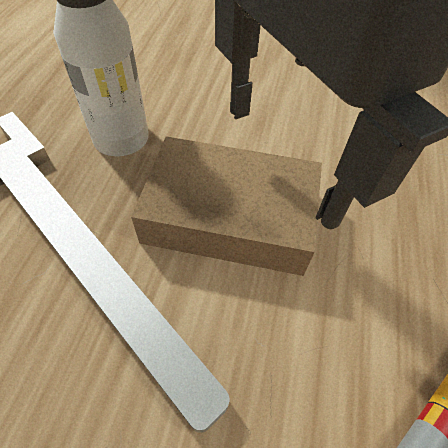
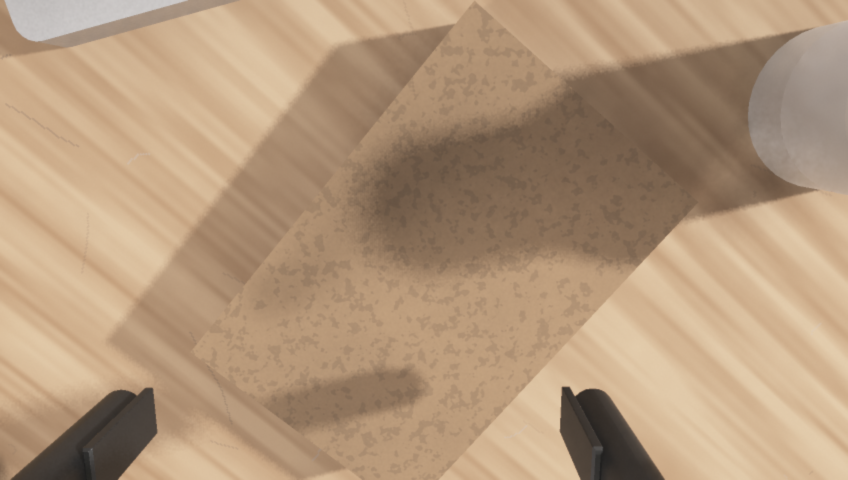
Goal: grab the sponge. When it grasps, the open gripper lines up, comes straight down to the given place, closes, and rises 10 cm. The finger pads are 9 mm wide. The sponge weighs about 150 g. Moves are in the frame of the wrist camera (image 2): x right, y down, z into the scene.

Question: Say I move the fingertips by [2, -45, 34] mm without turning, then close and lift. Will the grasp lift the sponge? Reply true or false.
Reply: false

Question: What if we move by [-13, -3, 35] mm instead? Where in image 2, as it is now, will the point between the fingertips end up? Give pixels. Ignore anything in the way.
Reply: [320, 357]

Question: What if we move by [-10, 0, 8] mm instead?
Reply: [310, 397]

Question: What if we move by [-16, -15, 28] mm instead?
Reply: [303, 311]

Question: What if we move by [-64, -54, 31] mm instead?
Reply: [106, 148]
